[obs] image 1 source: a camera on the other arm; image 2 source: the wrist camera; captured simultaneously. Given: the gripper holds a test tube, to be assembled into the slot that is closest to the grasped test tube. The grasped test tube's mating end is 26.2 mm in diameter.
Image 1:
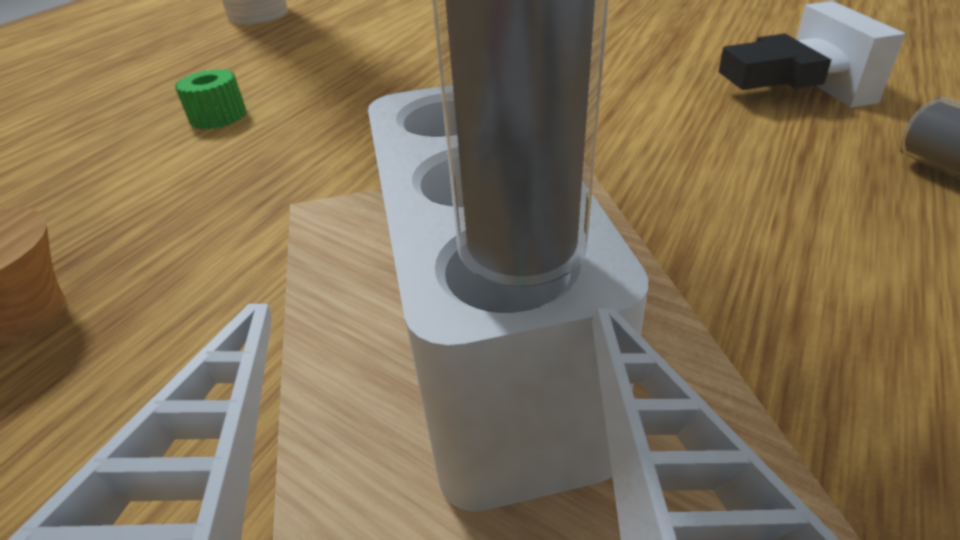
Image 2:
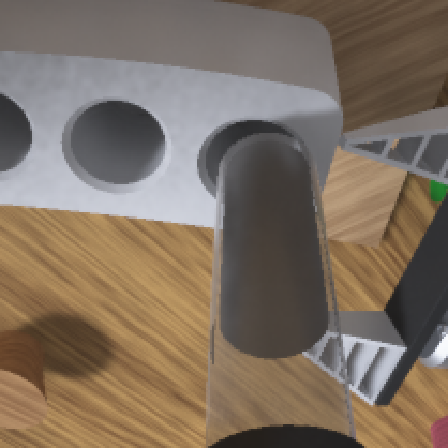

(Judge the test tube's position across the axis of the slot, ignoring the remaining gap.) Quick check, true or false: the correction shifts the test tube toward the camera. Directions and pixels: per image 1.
False
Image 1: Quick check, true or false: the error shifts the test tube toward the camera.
True
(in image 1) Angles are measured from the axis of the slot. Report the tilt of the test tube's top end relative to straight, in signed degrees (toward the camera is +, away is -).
+2°
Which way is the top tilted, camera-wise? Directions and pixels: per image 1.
Toward the camera.
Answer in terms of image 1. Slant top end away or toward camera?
away
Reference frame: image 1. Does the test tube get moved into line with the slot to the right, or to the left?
left
